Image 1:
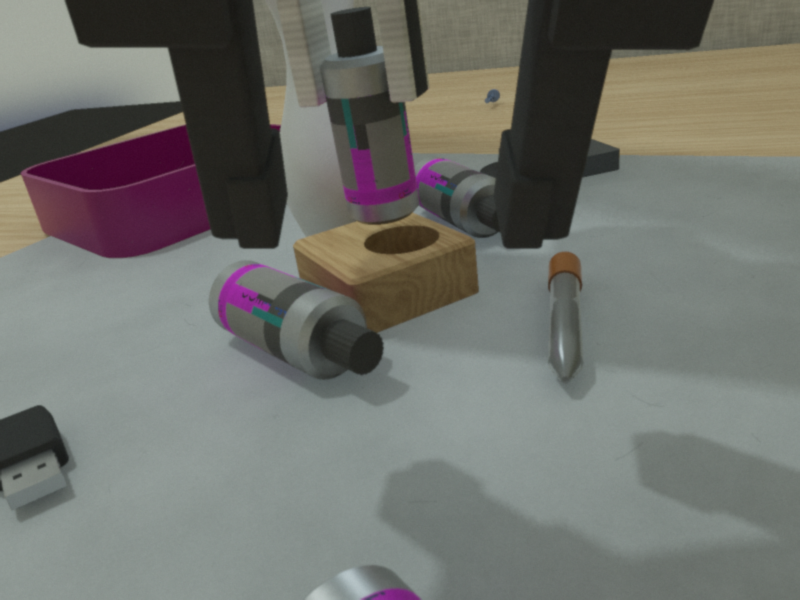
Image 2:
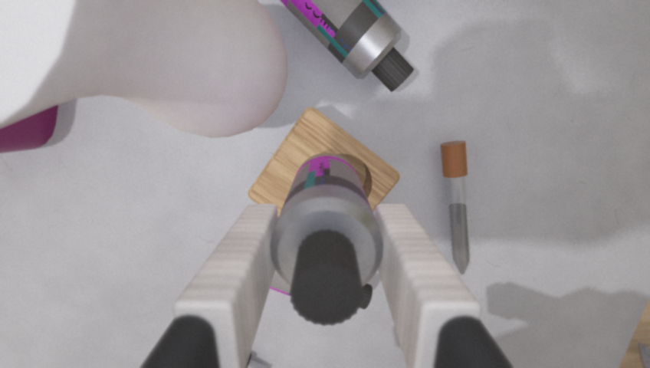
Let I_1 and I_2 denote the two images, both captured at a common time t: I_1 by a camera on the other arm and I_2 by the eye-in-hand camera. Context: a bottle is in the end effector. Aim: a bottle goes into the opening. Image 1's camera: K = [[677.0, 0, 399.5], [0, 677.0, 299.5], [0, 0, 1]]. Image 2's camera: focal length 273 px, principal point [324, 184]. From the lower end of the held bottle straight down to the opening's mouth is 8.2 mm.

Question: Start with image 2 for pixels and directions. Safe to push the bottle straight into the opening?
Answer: No. Swing the bottle's back end 3 degrees toward the top of the picture, pivoting on its leading end. Shift the bottle 6.2 mm right and 2.7 mm toward the bottom of the picture. Then slide it straight in.
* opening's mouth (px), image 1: [401, 239]
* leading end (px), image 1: [384, 212]
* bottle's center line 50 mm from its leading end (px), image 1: [358, 59]
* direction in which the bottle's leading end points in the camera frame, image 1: [0.15, 0.87, 0.48]
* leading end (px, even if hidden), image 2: [326, 182]
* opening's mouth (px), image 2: [341, 184]
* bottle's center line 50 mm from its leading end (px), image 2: [326, 251]
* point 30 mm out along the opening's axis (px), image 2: [346, 208]
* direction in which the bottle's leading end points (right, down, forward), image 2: [0.01, -0.29, 0.96]
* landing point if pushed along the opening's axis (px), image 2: [326, 177]
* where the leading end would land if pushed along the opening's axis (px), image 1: [387, 235]
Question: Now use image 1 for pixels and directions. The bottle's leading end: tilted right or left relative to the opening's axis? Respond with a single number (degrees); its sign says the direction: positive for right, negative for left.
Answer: 1
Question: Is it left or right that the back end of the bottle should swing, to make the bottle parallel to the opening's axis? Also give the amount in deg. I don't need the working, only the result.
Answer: right, 1 degree
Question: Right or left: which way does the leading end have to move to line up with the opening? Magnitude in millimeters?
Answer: right, 4.4 mm
